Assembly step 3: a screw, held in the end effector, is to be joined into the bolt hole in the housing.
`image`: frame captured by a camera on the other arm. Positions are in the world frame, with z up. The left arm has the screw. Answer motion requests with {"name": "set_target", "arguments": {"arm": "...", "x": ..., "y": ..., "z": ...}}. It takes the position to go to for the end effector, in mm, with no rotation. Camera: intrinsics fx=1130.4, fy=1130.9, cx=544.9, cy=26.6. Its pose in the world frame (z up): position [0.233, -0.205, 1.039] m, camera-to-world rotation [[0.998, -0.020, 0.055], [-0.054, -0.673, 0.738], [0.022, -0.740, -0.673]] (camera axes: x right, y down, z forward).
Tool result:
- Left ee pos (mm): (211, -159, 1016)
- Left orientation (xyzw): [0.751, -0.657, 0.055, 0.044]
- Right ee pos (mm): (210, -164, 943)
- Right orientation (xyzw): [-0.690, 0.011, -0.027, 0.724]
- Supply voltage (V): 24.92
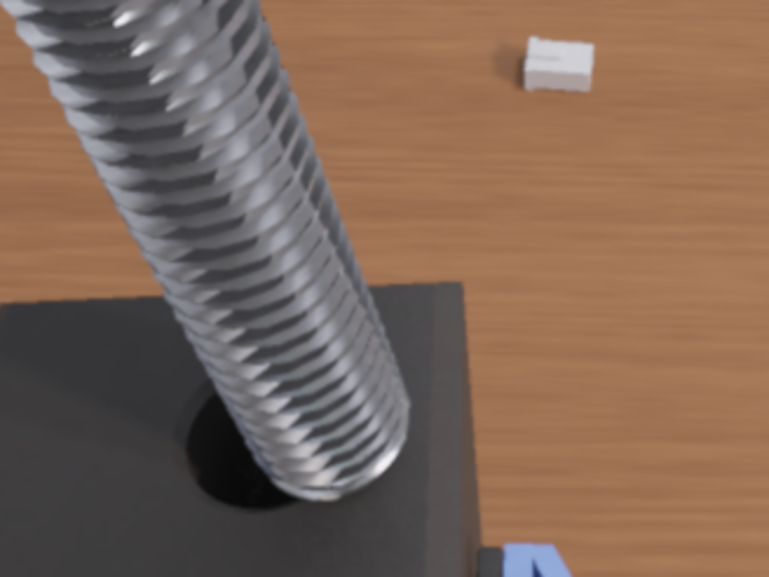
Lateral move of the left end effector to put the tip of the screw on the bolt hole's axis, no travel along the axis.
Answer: {"name": "set_target", "arguments": {"arm": "left", "x": 206, "y": -158, "z": 1016}}

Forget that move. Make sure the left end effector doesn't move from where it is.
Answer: {"name": "set_target", "arguments": {"arm": "left", "x": 211, "y": -159, "z": 1016}}

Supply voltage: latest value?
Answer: 24.92 V
